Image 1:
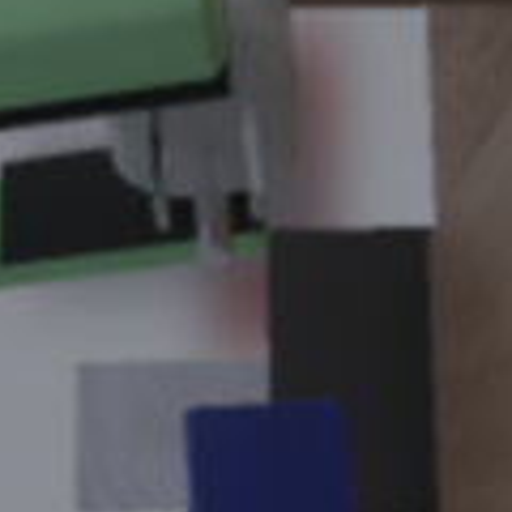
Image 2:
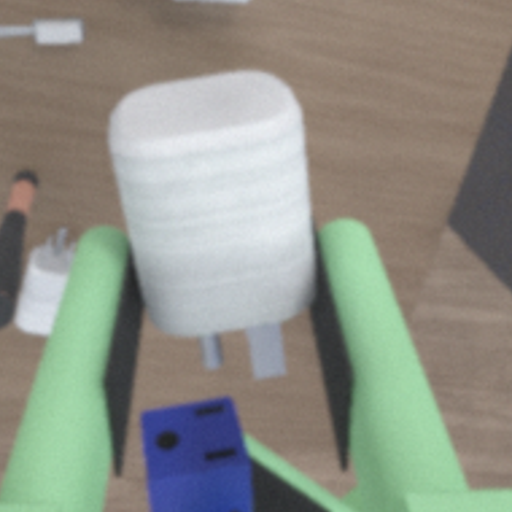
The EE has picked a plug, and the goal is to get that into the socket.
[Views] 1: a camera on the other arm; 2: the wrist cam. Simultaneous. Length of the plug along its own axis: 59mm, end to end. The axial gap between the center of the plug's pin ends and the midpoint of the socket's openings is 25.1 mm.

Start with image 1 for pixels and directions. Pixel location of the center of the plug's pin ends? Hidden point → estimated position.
(213, 234)
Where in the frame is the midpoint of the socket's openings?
(257, 432)
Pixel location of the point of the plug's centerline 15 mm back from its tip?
(205, 149)
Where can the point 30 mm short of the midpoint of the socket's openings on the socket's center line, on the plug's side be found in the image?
(240, 240)
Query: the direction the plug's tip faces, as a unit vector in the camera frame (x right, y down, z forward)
[0.09, 0.88, -0.47]
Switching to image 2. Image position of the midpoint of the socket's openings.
(193, 435)
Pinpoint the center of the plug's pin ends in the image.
(240, 357)
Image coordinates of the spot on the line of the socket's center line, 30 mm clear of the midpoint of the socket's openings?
(186, 331)
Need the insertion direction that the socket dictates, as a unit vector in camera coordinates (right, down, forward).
[0.03, 0.91, 0.41]
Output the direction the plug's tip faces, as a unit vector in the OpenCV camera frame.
[0.13, 0.89, 0.43]
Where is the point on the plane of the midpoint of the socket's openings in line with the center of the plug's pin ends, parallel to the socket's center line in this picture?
(242, 443)
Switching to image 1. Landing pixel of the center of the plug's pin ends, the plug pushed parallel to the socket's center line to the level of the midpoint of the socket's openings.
(226, 406)
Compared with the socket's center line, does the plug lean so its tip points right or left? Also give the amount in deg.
0.7° right
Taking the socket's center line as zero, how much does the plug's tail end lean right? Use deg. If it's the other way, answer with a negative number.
-0.7
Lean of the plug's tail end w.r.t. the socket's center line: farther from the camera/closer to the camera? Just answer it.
Farther
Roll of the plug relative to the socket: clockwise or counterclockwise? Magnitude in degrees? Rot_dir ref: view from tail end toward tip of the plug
5.7° clockwise
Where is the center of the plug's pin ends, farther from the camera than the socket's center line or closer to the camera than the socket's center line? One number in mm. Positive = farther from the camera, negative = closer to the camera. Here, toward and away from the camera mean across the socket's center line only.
-10.8
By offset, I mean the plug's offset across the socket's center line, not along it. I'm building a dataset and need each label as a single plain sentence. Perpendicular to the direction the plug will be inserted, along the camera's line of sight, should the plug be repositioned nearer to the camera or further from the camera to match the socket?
It should be repositioned further from the camera.
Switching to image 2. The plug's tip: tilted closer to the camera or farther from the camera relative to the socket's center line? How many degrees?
1.3° farther
